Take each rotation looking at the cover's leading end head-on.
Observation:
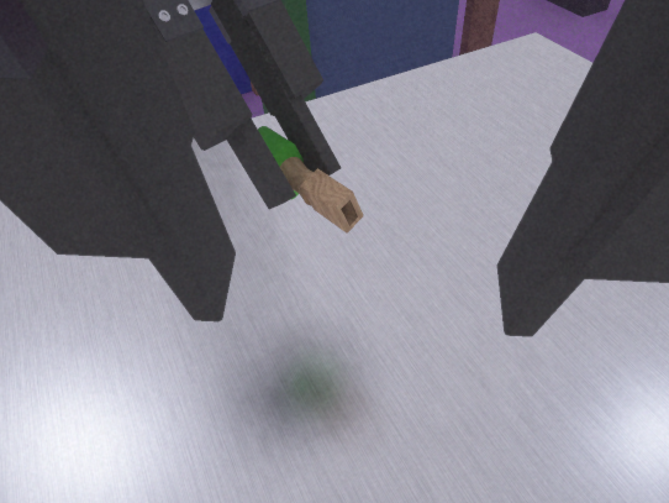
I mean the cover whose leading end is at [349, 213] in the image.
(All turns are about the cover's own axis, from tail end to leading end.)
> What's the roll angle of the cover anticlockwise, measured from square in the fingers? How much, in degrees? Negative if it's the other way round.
18
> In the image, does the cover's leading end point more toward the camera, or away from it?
Toward
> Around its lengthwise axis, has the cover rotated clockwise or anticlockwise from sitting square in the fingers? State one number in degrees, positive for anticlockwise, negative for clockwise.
18
